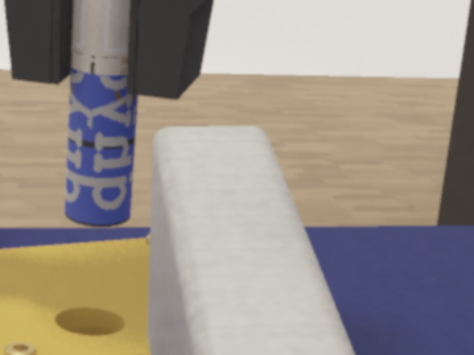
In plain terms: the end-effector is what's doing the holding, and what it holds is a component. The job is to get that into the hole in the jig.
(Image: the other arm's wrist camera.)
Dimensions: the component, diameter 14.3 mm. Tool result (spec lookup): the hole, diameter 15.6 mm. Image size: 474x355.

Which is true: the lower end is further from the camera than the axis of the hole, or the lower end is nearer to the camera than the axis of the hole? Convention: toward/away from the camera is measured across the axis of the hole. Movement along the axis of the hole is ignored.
Further
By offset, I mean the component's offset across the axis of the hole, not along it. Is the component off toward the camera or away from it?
away
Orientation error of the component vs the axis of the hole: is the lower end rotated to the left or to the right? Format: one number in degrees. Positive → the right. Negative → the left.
1
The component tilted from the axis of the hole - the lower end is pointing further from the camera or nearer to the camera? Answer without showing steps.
Further
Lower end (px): (97, 215)
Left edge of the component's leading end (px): (64, 213)
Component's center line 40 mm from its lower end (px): (107, 34)
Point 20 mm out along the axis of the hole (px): (95, 234)
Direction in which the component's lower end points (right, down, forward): [-0.04, 0.94, 0.35]
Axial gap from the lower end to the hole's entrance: 22.7 mm
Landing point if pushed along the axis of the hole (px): (91, 313)
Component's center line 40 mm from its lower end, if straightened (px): (109, 31)
